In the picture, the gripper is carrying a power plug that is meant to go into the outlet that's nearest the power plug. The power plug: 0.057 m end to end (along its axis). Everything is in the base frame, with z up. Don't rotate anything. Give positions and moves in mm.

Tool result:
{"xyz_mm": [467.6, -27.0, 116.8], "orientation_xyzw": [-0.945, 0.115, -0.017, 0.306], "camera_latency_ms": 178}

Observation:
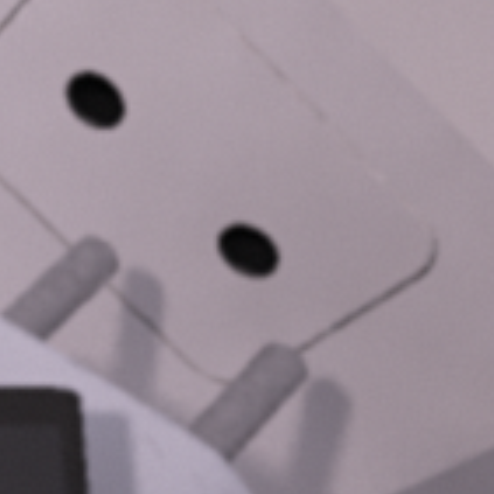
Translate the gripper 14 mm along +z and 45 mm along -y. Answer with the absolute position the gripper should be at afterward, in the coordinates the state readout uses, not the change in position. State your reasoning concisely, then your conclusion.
Now at [467.6, -27.0, 116.8]
Move by [0.0, -45.0, 14.0]
x: 467.6 + 0.0 = 467.6
y: -27.0 - 45.0 = -72.0
z: 116.8 + 14.0 = 130.8
Final answer: [467.6, -72.0, 130.8]
